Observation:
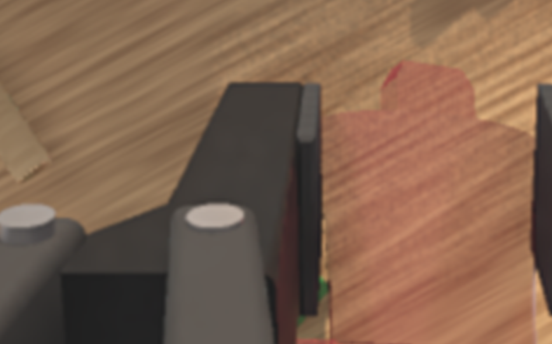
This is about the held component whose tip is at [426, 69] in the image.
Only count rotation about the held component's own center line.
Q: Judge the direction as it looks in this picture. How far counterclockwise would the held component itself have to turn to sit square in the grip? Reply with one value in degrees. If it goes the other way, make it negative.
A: 25.0
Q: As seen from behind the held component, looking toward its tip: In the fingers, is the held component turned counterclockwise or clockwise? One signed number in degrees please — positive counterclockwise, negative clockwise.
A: -25.0
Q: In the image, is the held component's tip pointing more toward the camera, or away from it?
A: Away
